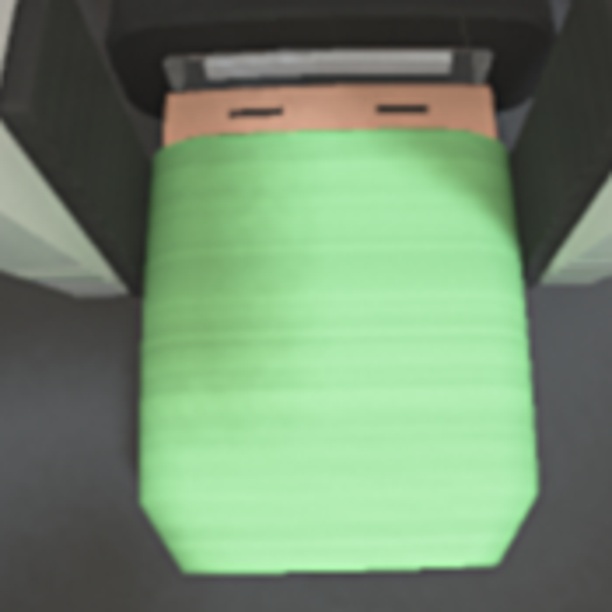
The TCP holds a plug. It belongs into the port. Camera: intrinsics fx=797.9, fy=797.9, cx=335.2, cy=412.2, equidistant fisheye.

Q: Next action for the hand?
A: It's lined up and straight, so guide it straight in.
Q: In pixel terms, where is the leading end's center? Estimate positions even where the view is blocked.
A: [328, 104]
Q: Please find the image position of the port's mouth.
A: [328, 73]
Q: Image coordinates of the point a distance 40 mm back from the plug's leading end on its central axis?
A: [338, 504]
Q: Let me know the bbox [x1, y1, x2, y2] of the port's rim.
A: [167, 53, 487, 100]
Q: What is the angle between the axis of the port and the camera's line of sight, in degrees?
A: 55 degrees
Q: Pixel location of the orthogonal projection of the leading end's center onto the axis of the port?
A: [329, 104]
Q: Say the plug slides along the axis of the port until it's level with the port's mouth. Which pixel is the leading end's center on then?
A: [328, 73]
